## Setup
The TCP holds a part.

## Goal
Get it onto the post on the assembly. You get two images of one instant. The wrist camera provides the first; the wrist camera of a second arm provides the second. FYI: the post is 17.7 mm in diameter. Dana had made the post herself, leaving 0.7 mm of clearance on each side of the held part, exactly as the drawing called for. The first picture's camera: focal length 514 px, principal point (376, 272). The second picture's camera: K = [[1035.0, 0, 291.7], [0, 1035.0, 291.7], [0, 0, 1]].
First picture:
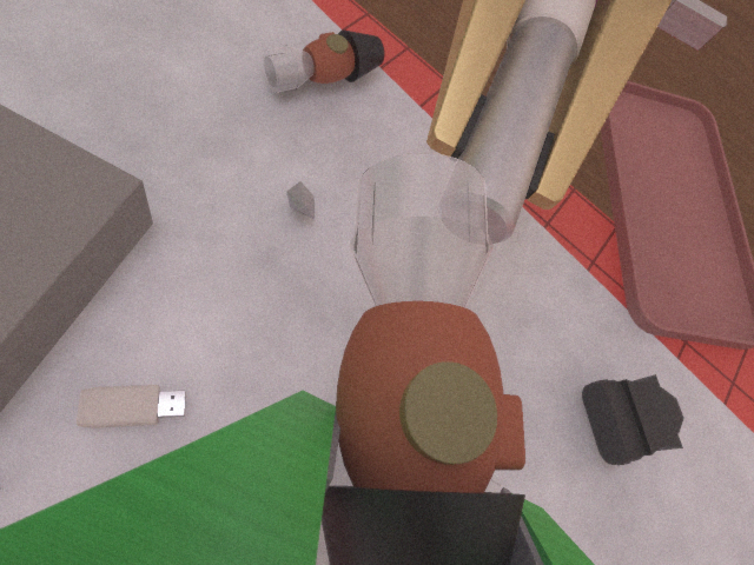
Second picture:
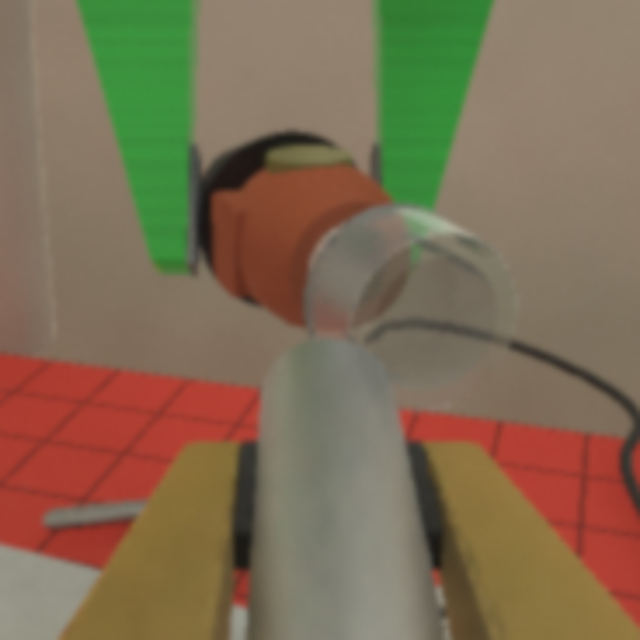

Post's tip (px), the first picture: (473, 223)
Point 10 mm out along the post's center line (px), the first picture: (459, 259)

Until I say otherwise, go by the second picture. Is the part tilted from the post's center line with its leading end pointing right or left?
Right

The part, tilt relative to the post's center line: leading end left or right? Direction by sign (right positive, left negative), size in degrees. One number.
21
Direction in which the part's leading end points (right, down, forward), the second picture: [0.36, 0.31, -0.88]
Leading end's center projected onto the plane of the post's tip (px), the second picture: (440, 338)
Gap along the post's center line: 5 mm
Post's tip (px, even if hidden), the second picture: (327, 395)
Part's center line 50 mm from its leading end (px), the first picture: (418, 448)

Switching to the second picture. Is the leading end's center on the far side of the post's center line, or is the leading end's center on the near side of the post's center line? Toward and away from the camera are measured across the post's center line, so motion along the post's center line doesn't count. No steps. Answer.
Near side
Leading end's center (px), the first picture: (420, 189)
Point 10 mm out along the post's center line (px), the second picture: (325, 364)
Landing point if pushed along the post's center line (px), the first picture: (428, 172)
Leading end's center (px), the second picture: (435, 324)

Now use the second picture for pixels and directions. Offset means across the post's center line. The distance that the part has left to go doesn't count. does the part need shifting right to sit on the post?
no
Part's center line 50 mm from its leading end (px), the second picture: (299, 231)
